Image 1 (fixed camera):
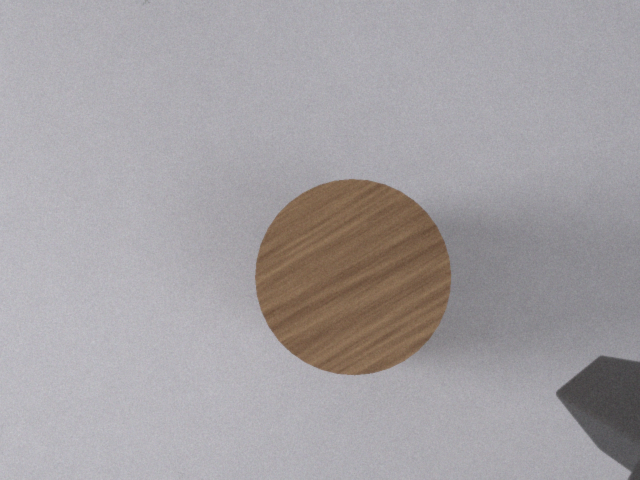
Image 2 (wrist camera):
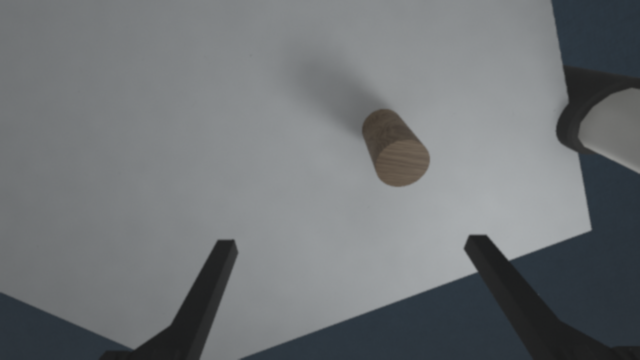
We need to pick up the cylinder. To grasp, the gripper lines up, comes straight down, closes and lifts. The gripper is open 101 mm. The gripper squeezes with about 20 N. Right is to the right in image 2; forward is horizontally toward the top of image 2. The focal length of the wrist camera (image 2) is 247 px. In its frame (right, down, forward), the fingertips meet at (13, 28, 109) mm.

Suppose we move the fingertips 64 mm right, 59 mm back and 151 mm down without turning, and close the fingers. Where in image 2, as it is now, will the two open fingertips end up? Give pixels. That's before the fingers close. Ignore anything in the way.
(345, 179) and (439, 176)

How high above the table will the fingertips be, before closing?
69 mm

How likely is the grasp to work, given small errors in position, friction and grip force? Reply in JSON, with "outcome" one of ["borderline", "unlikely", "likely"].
{"outcome": "unlikely"}

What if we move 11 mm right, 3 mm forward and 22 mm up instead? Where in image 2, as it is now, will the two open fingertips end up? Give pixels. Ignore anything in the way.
(248, 286) and (531, 282)

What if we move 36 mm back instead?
(249, 294) and (443, 291)

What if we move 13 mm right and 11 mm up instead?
(260, 267) and (512, 262)

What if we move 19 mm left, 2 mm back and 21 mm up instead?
(171, 293) and (439, 289)

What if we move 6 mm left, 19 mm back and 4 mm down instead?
(235, 266) and (437, 263)

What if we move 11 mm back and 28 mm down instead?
(254, 222) and (435, 218)

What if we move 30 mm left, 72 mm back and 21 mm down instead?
(220, 297) and (371, 295)
